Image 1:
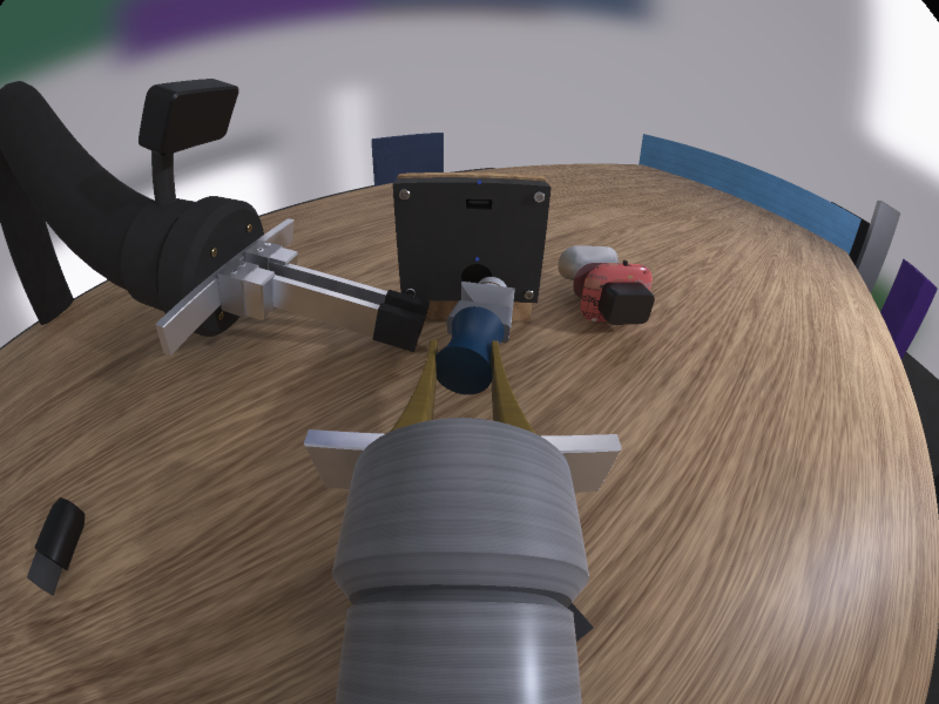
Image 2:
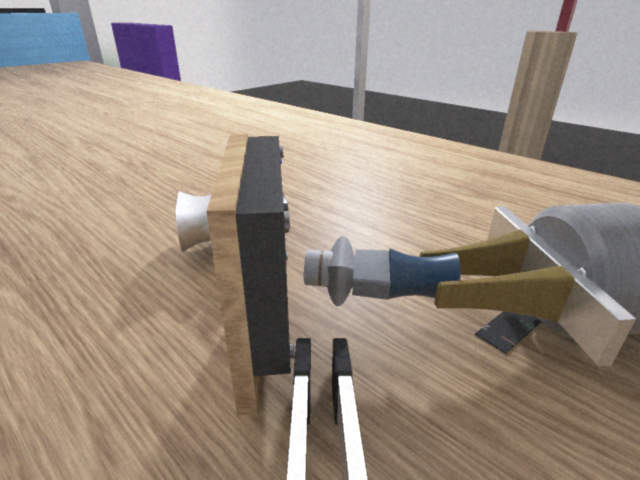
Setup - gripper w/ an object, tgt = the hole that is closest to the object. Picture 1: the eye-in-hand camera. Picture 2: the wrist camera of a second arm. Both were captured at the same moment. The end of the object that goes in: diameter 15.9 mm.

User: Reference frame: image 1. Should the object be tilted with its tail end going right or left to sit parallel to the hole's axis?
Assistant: Right
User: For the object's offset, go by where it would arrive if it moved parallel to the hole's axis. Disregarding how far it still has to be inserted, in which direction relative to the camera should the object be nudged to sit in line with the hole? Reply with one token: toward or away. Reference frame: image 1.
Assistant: toward
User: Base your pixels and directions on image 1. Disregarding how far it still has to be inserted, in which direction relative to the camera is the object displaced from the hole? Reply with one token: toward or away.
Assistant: away
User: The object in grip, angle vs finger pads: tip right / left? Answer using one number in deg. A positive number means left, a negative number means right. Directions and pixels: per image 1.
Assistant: -13.0
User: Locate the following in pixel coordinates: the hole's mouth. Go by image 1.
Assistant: (476, 278)
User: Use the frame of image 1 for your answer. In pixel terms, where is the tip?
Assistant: (492, 290)
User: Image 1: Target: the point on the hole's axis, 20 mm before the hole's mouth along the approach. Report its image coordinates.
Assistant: (477, 296)
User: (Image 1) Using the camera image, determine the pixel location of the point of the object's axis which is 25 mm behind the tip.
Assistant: (482, 315)
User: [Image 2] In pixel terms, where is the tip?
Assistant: (306, 267)
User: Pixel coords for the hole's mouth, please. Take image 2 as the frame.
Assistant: (285, 275)
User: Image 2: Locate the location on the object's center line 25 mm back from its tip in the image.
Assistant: (362, 271)
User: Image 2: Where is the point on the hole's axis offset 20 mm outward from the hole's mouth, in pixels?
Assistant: (332, 272)
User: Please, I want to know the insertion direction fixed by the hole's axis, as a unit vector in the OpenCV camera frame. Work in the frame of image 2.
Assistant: [-0.99, 0.05, -0.09]
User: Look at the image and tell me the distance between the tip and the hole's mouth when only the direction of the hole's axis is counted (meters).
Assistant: 0.0094
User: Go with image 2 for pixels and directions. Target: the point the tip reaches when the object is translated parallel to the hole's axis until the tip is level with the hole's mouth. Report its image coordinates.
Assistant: (285, 268)
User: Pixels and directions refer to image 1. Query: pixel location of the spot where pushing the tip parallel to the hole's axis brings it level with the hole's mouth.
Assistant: (491, 282)
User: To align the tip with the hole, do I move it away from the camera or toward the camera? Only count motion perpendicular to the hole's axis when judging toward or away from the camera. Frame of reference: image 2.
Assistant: Toward
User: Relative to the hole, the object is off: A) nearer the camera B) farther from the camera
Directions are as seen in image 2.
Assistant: B
